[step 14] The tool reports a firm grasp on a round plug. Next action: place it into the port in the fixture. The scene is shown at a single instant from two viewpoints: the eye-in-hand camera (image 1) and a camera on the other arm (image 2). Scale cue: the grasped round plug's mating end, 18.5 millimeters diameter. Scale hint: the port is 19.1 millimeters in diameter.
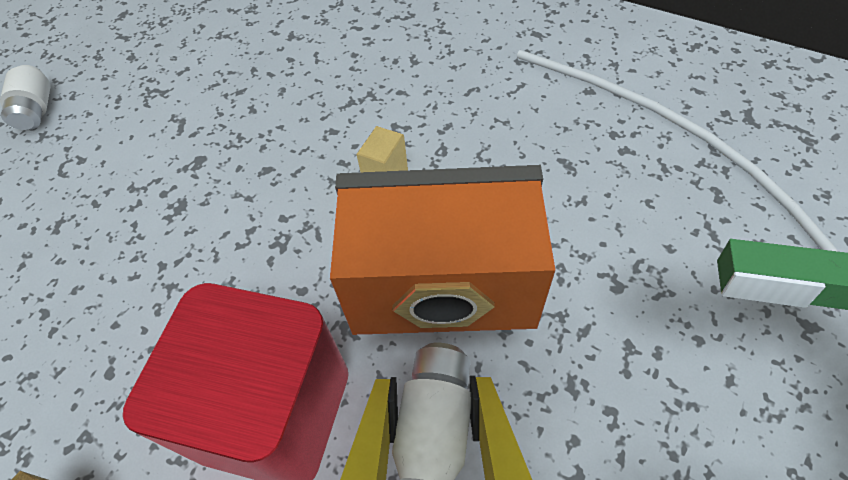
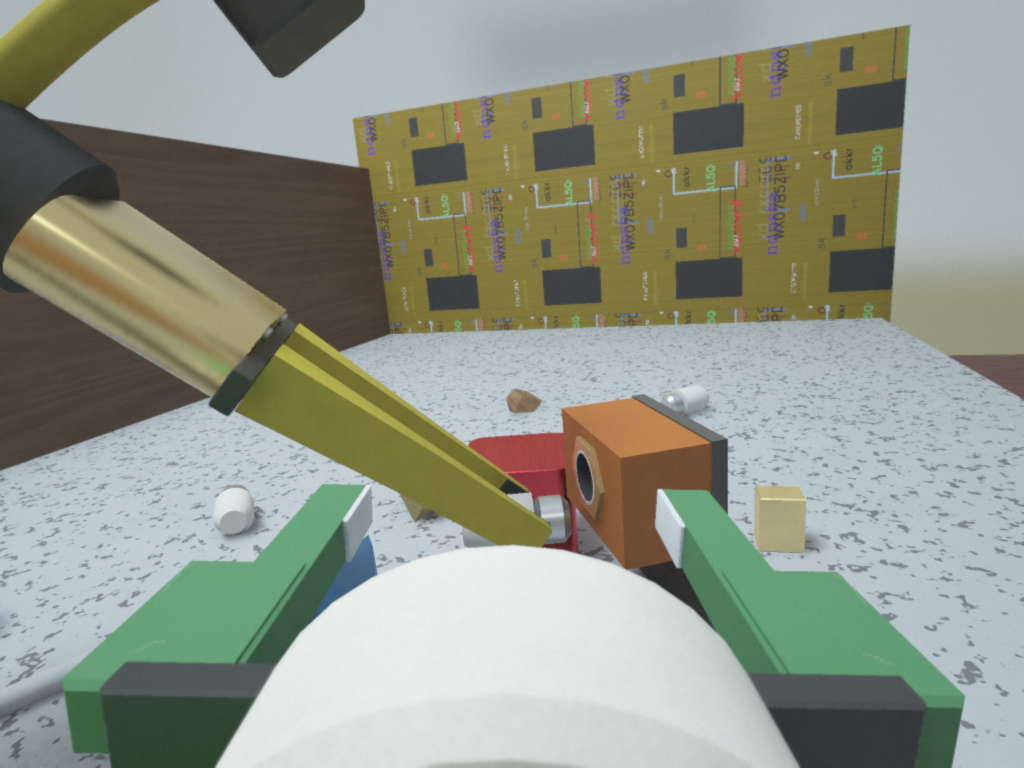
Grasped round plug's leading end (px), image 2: (568, 517)
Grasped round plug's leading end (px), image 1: (444, 350)
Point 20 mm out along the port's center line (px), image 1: (445, 370)
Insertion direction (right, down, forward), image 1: [-0.01, -0.84, 0.54]
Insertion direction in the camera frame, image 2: [0.97, -0.13, 0.19]
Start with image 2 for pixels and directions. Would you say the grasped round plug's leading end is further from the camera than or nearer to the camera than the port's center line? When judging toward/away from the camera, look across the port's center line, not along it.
Further
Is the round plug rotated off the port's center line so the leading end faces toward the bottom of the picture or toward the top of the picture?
Down
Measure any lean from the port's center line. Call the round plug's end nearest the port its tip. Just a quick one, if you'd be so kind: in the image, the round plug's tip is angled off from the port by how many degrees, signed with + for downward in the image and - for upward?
+4.6°
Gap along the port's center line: 7.4 mm
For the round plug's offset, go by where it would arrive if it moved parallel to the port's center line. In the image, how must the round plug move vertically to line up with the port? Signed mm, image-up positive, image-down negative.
+14.2 mm
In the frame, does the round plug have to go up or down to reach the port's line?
It has to go up in the frame.
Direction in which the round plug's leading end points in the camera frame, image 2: [1.00, -0.09, 0.03]
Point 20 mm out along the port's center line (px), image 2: (535, 485)
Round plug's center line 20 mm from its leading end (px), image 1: (435, 409)
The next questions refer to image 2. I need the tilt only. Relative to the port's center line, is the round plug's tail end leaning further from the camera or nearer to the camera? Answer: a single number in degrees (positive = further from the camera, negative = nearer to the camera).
8.9
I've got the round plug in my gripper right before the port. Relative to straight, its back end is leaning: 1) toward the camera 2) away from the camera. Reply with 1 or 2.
2
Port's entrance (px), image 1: (443, 309)
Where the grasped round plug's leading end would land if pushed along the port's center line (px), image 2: (586, 514)
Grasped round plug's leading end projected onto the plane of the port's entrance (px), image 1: (443, 330)
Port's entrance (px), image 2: (584, 477)
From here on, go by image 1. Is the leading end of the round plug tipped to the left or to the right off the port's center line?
Right
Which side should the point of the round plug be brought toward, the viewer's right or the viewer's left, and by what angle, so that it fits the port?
The viewer's left, 10.0°
